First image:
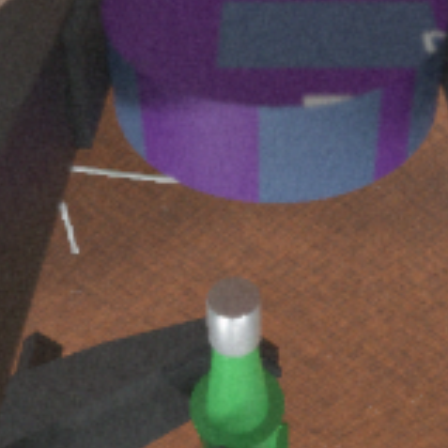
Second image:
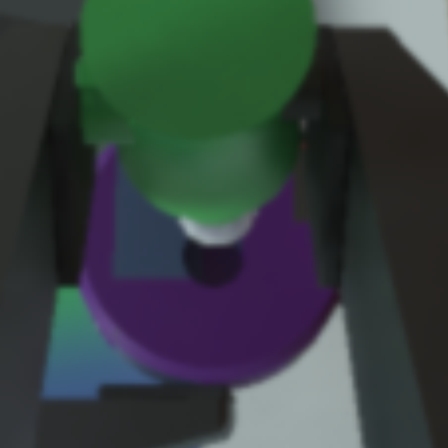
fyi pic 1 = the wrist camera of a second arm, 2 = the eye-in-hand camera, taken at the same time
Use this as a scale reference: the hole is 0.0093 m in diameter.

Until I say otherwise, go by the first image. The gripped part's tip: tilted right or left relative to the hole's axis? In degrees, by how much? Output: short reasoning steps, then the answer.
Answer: Tip at (233, 297)
30 mm back along its center line: (237, 407)
If it were straight, that would be at (238, 401)
The difference has a component of 0.6 px left
At about 5.5 px/mm, that's 0.6 / 5.5 = 0.1 mm
Its back end leans asin(0.1 / 30) = 0° that way
Answer: 0°
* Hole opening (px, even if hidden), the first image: (250, 92)
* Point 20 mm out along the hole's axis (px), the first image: (252, 196)
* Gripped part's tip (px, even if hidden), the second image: (216, 206)
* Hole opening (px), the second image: (213, 256)
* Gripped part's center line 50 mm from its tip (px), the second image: (199, 43)
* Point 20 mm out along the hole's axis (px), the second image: (215, 224)
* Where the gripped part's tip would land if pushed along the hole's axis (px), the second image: (212, 279)
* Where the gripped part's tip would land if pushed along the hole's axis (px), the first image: (224, 93)

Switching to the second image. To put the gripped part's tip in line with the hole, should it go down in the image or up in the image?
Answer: Up

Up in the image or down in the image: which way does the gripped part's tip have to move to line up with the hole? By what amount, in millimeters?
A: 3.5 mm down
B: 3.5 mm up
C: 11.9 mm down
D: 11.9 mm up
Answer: B
